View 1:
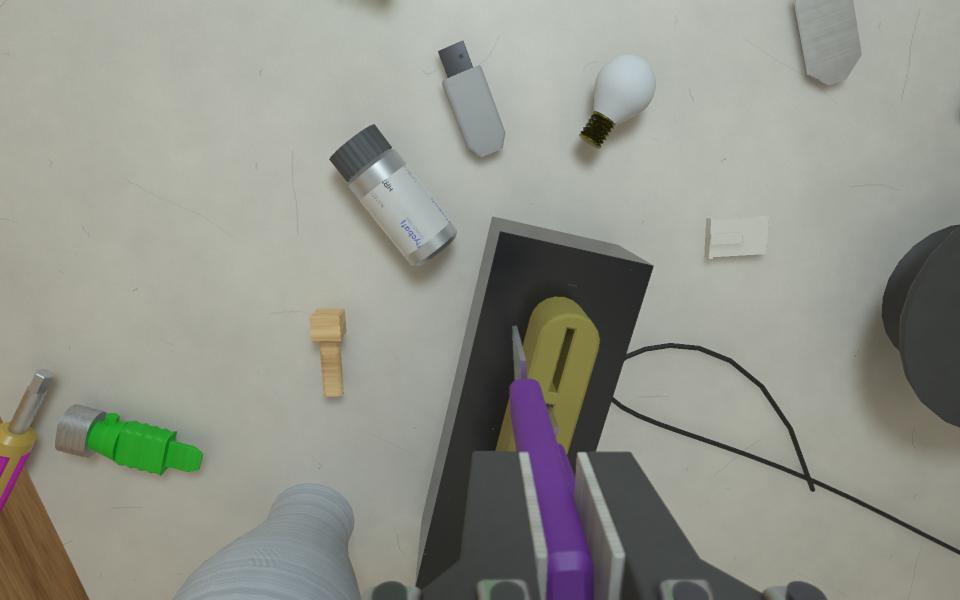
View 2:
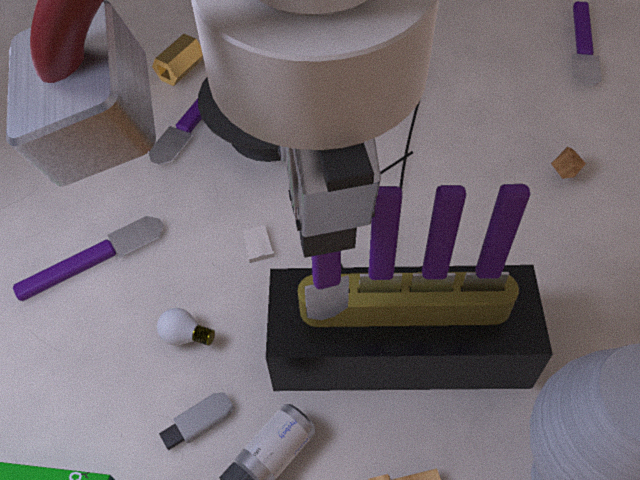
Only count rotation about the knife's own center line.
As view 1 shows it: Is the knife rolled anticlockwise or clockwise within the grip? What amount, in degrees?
anticlockwise, 4°

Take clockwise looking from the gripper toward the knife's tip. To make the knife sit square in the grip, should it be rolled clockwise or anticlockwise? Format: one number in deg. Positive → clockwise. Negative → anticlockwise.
4

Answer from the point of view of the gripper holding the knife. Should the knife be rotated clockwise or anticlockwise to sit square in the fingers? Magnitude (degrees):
clockwise, 4°

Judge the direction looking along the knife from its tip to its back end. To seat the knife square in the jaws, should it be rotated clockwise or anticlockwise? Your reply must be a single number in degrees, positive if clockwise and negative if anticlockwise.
-4
